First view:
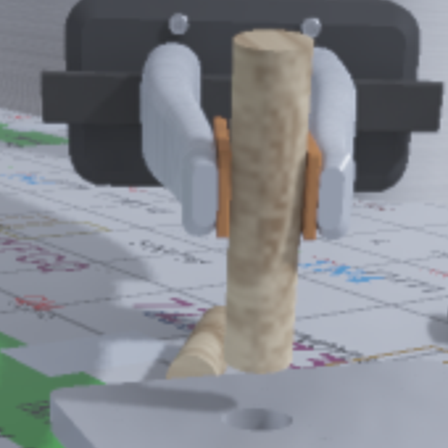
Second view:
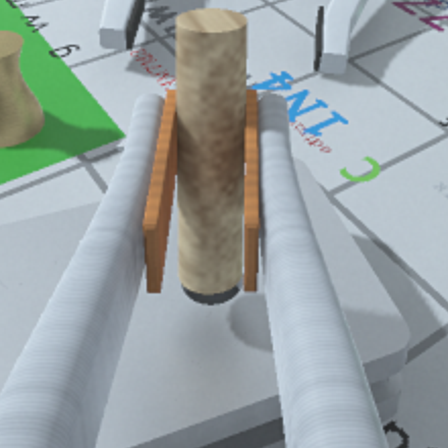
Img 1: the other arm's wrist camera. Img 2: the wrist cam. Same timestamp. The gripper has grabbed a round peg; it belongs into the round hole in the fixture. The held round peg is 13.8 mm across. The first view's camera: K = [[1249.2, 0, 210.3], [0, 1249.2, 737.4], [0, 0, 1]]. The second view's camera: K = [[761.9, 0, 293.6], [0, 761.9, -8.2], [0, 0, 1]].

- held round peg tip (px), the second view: (210, 272)

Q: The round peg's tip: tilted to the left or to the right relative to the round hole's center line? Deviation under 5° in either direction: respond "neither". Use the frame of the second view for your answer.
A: neither
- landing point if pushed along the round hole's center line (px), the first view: (255, 408)
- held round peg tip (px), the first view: (258, 358)
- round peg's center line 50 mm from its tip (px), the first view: (271, 89)
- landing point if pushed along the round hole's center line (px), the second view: (211, 305)
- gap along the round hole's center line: 10 mm
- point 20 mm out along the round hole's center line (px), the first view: (262, 317)
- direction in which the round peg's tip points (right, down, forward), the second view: [-0.04, 0.95, 0.30]
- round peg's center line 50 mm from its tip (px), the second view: (211, 57)
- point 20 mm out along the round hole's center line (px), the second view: (211, 214)
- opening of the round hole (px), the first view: (257, 419)

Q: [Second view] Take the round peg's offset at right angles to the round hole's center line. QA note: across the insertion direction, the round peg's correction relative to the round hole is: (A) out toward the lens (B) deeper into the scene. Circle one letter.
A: B

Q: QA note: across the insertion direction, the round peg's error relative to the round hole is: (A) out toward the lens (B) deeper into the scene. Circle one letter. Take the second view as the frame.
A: A

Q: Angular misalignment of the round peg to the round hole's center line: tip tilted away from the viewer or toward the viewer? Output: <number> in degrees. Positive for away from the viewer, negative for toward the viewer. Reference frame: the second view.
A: -10

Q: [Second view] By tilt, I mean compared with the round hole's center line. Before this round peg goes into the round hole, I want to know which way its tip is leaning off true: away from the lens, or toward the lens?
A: Toward the lens
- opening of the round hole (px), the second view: (212, 279)
